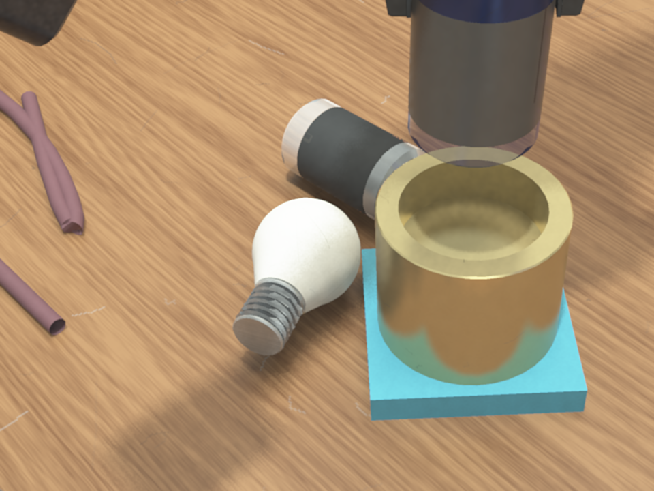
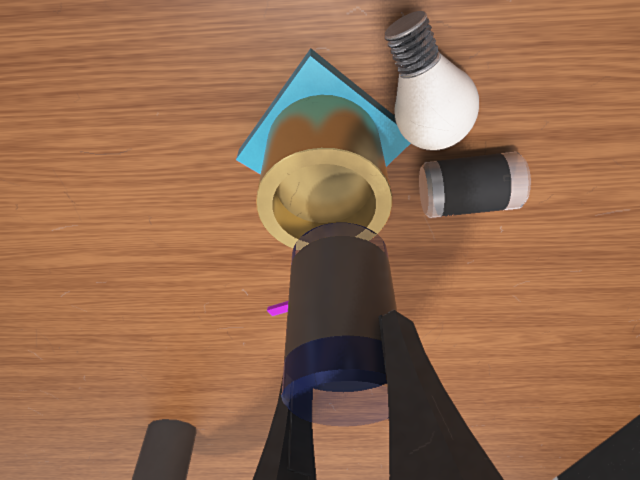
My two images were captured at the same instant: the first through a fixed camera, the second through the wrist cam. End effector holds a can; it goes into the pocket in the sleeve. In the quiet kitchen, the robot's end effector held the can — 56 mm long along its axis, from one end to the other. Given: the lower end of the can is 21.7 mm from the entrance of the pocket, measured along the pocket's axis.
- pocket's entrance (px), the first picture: (473, 207)
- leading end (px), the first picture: (472, 131)
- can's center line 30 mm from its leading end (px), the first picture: (479, 36)
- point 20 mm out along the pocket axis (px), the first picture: (476, 151)
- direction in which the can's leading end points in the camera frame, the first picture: [0.03, 0.73, 0.68]
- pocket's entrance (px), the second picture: (324, 208)
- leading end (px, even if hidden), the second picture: (339, 253)
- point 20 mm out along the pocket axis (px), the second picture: (324, 242)
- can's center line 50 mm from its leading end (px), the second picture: (344, 384)
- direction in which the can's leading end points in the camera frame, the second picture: [0.00, -0.72, 0.70]
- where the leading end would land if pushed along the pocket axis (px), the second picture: (337, 215)
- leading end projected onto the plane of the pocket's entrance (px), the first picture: (469, 191)
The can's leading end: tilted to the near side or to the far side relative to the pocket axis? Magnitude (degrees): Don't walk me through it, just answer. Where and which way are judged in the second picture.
near side, 1°
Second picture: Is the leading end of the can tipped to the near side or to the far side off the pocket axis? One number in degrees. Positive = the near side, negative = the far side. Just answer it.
1
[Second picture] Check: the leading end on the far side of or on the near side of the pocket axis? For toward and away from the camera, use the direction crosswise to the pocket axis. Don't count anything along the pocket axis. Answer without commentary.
far side
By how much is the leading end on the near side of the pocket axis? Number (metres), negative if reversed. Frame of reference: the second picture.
-0.0040
